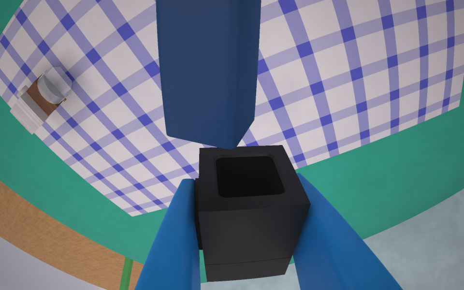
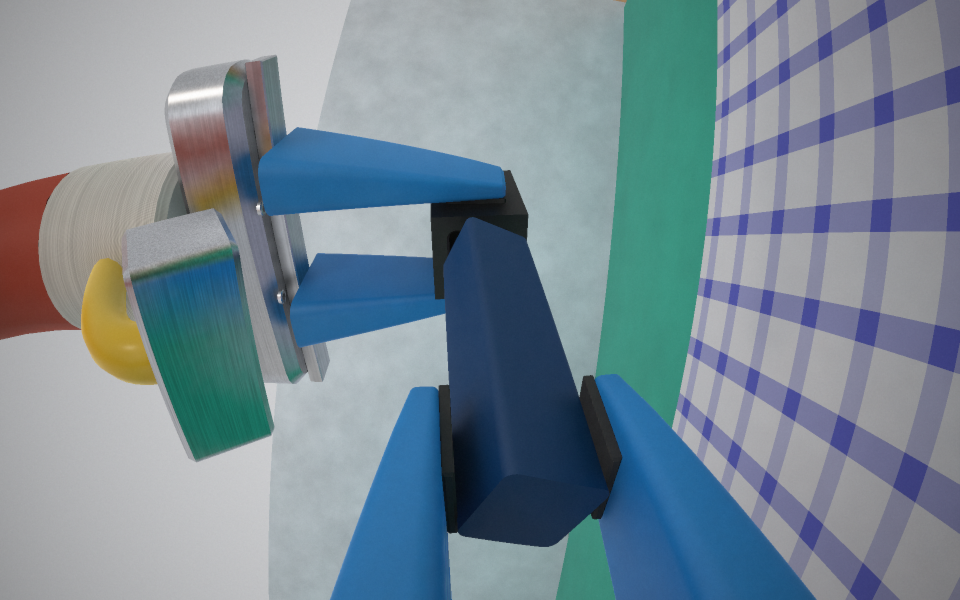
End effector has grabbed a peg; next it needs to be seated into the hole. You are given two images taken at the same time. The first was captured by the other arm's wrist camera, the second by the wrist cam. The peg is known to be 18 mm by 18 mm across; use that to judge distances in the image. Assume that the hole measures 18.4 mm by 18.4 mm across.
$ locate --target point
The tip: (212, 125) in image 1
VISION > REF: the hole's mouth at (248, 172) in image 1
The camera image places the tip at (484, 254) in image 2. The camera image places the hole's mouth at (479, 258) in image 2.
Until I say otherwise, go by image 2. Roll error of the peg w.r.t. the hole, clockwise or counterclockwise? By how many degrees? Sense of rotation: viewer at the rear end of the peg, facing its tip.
Clockwise, 26 degrees
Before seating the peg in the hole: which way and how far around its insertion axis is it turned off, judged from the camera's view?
clockwise 26°
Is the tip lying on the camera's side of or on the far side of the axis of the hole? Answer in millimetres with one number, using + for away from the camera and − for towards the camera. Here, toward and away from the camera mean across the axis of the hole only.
-10.0
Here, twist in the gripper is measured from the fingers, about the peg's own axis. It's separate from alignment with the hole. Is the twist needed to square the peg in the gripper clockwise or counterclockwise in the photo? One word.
counterclockwise
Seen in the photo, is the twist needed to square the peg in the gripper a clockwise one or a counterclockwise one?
It's a counterclockwise twist.
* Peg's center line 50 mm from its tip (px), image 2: (508, 383)
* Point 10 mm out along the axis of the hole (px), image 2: (482, 275)
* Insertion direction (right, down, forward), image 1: [-0.02, 0.85, 0.53]
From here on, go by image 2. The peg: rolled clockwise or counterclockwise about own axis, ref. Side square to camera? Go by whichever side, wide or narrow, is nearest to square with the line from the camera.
Clockwise
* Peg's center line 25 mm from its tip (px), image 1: (211, 24)
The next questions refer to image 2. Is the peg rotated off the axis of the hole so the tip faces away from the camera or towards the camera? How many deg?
0 degrees
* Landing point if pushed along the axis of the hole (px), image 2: (479, 228)
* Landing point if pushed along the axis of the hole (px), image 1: (213, 174)
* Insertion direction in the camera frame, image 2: [-0.08, -0.56, 0.82]
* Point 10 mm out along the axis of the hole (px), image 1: (250, 143)
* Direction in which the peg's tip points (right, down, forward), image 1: [-0.02, 0.85, 0.53]
